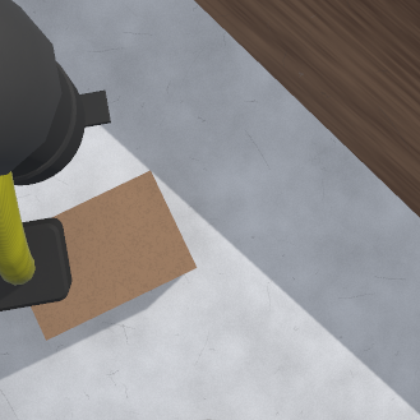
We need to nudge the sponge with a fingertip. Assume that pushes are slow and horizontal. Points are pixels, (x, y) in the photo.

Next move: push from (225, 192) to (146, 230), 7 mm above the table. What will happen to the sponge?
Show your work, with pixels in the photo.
In the photo, it goes mostly left.
The center of mass is at (100, 253).
The push's line passes through the center of mass.
Pushing left, through the center of mass, slides it with almost no turn.
Answer: It slides along with almost no turn.
